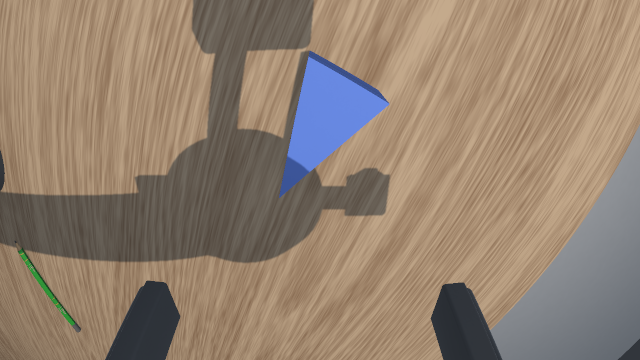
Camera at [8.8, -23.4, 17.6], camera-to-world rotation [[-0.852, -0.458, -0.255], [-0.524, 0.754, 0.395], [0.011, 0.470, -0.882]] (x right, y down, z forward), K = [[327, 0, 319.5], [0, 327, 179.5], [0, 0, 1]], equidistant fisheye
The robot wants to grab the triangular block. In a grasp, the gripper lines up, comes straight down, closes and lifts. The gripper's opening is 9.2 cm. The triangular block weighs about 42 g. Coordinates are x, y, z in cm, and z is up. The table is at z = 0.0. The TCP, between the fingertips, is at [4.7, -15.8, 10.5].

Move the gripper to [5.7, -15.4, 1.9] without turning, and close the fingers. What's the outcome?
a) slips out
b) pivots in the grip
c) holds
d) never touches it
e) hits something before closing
c
